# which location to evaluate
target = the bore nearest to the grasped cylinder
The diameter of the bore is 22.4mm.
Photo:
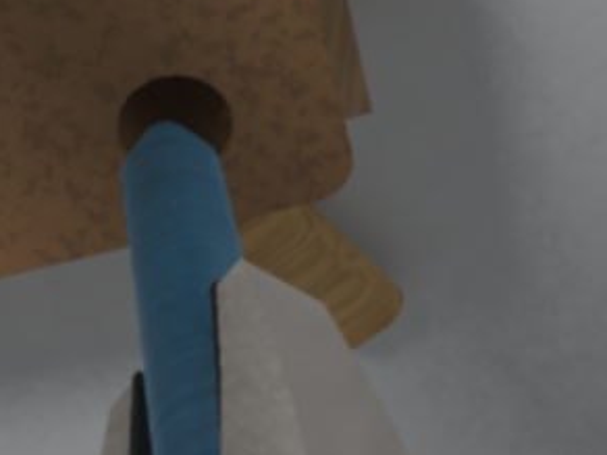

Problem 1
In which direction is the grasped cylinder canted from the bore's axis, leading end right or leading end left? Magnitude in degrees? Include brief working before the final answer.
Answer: Leading end at (165, 143)
50 mm back along its center line: (197, 320)
If it were straight, that would be at (177, 321)
The difference has a component of 19.9 px right
At about 6.71 px/mm, that's 19.9 / 6.71 = 3.0 mm
Its back end leans asin(3.0 / 50) = 3° that way, so its leading end points left
Answer: left, 3 degrees
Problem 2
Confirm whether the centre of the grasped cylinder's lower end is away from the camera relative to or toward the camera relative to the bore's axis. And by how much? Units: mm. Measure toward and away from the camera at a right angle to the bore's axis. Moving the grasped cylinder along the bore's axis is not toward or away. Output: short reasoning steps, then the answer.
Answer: Leading end at (165, 143), bore at (175, 127)
Gap along the axis ≈ 7.4 mm
Pushed straight in, it lands at (164, 122)
Its miss has a component of 5.5 px toward the camera
Scale that way ≈ 4.43 px/mm
Offset = 5.5 / 4.43 = 1.2 mm
Answer: toward, 1.2 mm
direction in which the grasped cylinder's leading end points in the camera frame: [-0.07, -0.46, 0.89]
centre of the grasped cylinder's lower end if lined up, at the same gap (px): (177, 147)
